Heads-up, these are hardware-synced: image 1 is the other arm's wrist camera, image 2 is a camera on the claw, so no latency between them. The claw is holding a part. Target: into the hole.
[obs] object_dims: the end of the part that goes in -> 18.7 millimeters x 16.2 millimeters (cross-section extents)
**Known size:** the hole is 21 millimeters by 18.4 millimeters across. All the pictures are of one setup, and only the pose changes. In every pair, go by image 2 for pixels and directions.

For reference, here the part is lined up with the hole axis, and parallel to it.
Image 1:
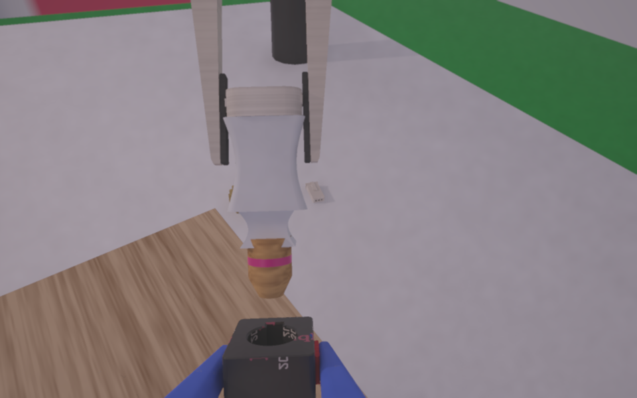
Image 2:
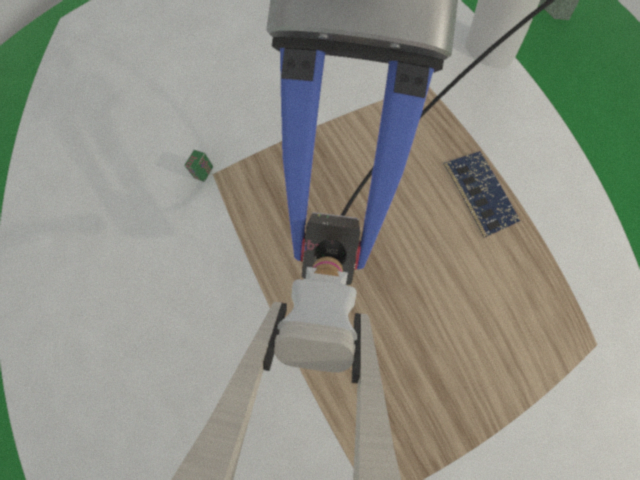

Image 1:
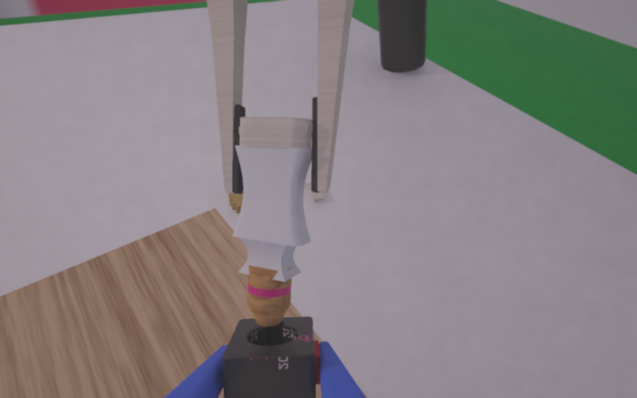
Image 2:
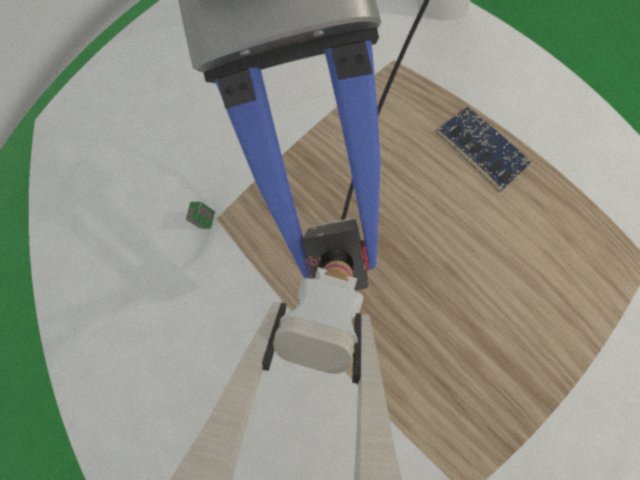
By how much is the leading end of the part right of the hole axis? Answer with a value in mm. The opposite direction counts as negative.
2

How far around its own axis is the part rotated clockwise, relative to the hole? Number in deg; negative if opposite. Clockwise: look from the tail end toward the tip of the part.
26

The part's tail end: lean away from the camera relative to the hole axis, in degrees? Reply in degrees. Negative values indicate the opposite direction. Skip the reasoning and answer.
-2
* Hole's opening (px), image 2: x=336, y=264
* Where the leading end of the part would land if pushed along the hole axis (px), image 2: x=339, y=266
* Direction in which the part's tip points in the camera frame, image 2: [0.17, -0.30, 0.94]

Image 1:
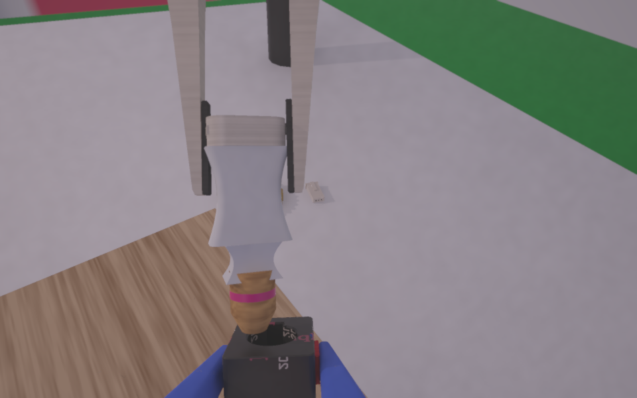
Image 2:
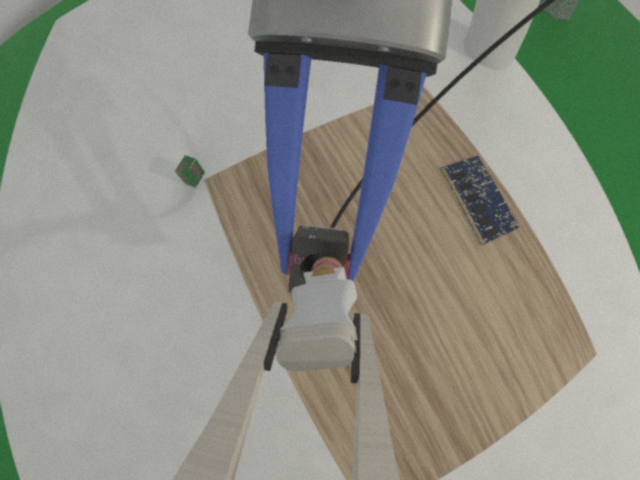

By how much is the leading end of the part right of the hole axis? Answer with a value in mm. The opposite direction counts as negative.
6

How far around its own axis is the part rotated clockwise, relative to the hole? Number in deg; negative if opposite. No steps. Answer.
-18

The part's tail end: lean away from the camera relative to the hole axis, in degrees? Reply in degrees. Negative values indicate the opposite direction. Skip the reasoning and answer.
0
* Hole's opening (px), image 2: x=317, y=269
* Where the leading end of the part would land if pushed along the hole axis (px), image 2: x=329, y=262
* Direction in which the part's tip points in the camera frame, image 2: [0.08, -0.34, 0.94]

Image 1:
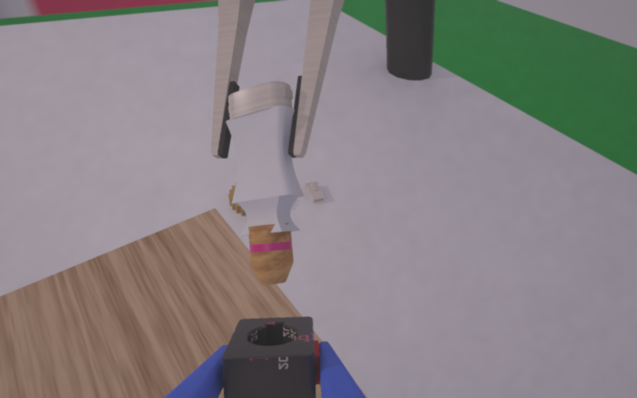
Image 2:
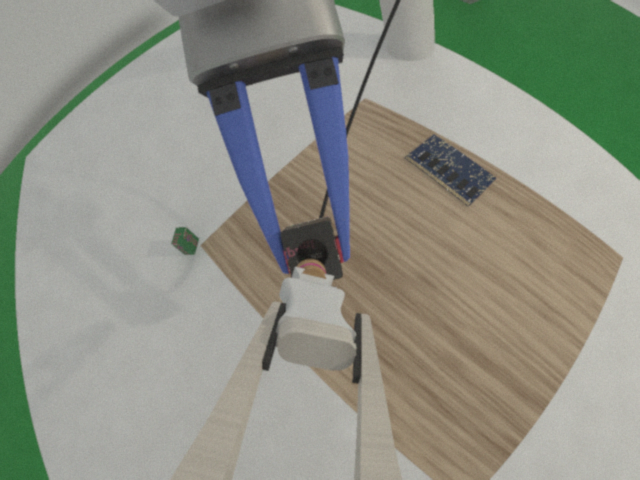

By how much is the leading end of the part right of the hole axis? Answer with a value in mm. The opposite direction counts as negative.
0

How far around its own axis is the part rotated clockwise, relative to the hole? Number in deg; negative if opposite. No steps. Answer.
29

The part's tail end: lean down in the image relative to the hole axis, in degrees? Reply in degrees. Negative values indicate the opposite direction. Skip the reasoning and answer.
8
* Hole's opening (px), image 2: x=311, y=255
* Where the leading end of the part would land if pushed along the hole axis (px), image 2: x=311, y=260
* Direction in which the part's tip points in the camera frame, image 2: [-0.07, -0.30, 0.95]
